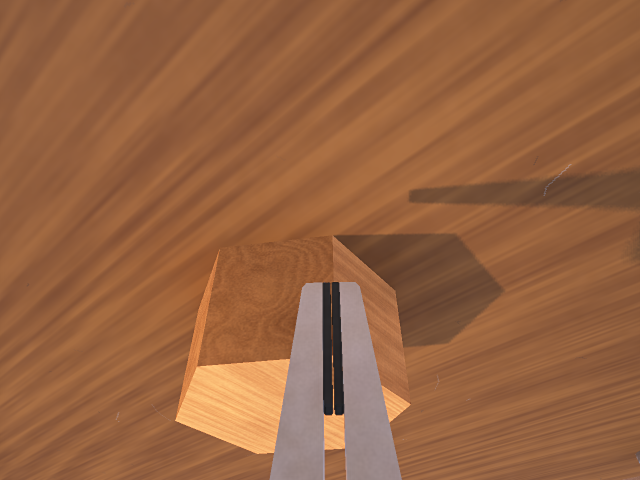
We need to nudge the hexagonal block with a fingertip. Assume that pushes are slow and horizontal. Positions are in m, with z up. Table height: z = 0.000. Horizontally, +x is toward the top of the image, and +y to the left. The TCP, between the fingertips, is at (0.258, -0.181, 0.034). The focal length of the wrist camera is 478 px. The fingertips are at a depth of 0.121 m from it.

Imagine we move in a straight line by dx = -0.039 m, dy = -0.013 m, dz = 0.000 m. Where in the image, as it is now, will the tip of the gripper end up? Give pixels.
(372, 364)

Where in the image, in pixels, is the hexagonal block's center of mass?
(292, 351)

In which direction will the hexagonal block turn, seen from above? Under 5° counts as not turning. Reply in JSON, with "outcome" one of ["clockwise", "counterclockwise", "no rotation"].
{"outcome": "clockwise"}
